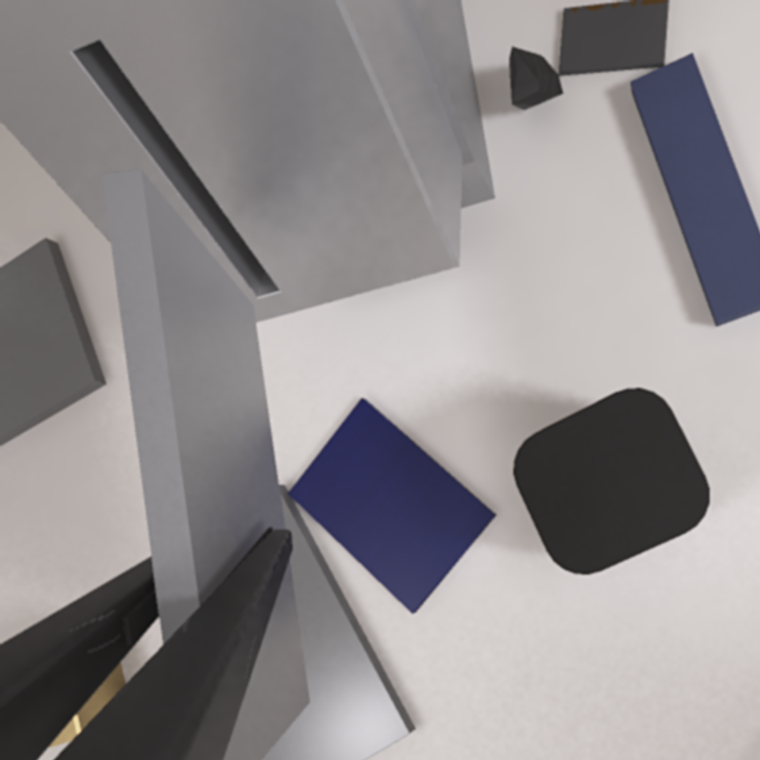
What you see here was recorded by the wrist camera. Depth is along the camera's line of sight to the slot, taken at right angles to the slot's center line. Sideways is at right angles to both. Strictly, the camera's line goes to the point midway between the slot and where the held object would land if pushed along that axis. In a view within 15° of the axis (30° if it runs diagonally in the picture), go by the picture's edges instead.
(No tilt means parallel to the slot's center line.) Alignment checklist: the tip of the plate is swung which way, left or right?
left
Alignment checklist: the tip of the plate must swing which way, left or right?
right
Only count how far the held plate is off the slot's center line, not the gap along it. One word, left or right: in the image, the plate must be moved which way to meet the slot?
left
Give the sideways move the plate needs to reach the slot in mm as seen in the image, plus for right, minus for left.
-5 mm
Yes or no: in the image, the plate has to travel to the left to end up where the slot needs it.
Yes
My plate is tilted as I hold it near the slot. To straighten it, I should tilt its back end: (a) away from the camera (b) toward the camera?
b
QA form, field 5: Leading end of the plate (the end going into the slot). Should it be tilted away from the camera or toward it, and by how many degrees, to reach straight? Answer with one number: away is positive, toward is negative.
22°
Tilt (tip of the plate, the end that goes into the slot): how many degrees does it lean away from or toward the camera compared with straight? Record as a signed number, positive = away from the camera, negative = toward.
-22°
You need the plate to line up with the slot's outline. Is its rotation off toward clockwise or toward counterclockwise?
It's off toward clockwise.
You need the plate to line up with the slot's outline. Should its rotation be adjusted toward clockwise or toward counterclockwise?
It should be adjusted toward counterclockwise.
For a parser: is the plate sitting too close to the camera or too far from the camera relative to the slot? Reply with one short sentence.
It is too close to the camera.
